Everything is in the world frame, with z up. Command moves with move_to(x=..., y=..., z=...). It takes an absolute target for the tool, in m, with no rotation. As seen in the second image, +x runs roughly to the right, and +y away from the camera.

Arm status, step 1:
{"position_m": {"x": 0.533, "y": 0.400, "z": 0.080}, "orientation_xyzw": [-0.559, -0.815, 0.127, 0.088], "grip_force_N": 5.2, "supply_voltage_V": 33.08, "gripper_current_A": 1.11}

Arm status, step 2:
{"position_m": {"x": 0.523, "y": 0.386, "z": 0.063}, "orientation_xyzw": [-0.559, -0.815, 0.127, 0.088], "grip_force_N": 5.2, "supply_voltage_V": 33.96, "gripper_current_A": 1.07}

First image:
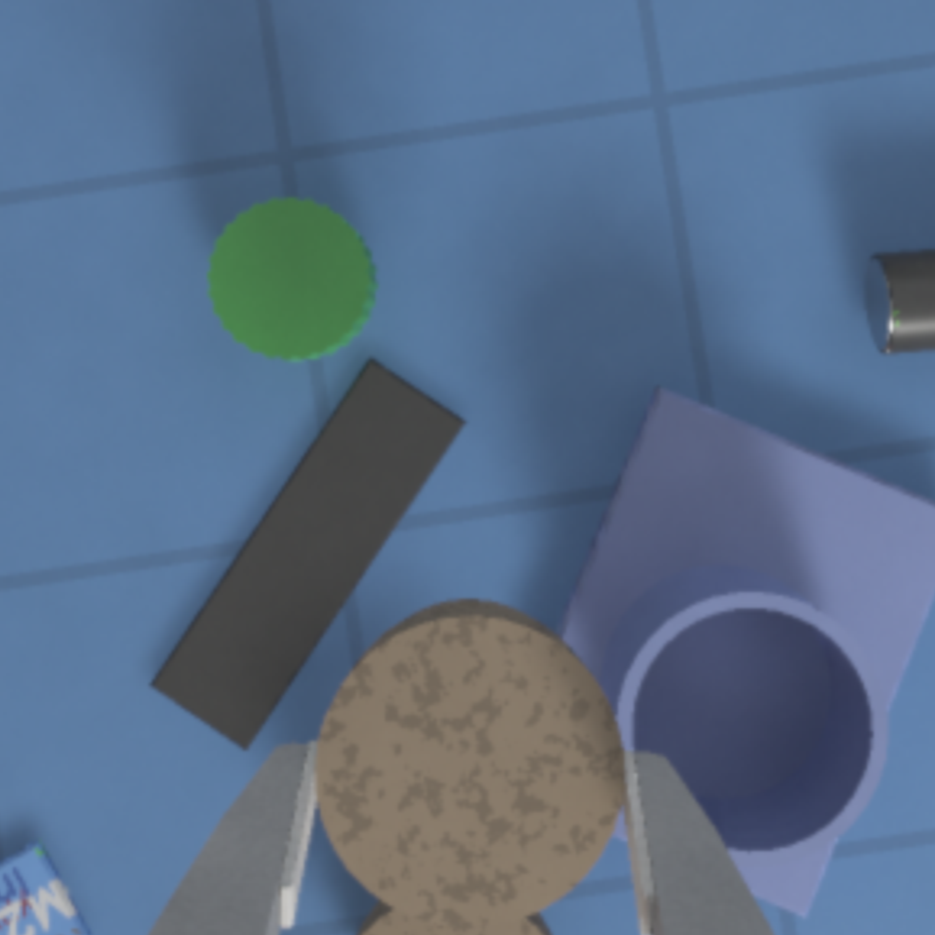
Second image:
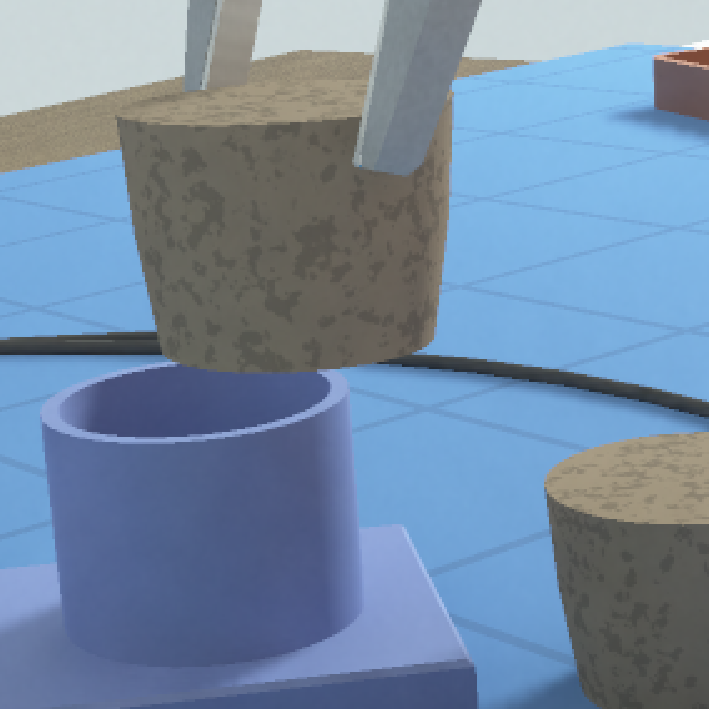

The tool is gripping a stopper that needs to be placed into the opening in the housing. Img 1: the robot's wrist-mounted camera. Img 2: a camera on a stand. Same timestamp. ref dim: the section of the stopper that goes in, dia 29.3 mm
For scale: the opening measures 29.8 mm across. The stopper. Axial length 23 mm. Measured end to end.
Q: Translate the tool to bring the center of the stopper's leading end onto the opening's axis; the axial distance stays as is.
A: move_to(x=0.515, y=0.420, z=0.063)

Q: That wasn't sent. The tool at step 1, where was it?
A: {"x": 0.533, "y": 0.400, "z": 0.080}

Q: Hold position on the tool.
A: move_to(x=0.523, y=0.386, z=0.063)
